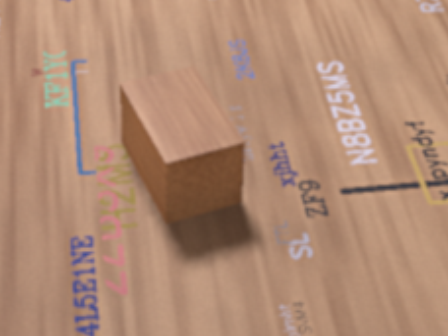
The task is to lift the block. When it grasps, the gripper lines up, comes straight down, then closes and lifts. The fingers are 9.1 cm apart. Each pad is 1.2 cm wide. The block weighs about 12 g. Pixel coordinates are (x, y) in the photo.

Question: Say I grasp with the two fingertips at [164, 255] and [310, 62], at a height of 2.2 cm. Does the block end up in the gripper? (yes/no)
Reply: no
